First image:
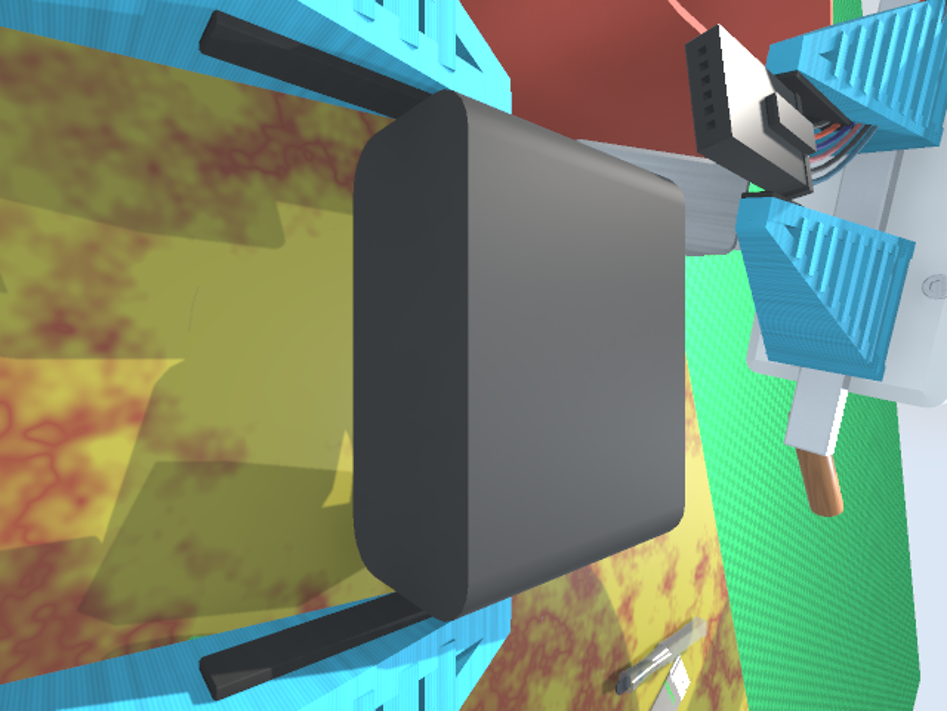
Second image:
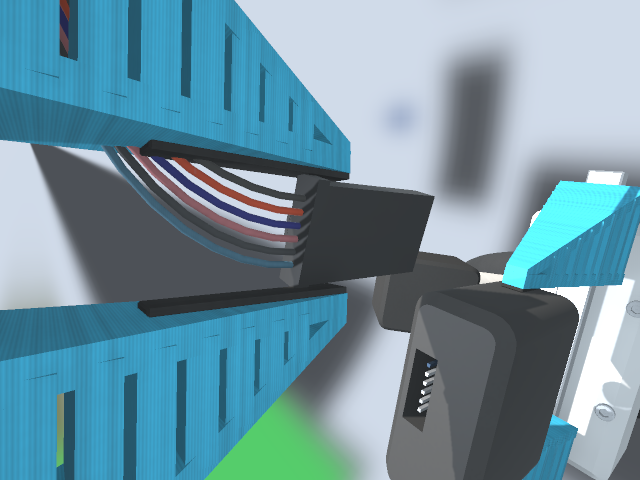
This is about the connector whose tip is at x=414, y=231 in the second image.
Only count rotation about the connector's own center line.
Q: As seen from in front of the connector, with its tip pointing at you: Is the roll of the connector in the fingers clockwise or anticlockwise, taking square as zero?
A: anticlockwise
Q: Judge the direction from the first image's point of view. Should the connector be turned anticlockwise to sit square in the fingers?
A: no
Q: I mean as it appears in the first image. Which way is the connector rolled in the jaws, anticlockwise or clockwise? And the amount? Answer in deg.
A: anticlockwise, 18°
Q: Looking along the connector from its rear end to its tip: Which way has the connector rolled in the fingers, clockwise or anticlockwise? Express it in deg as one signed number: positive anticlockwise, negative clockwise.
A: -18
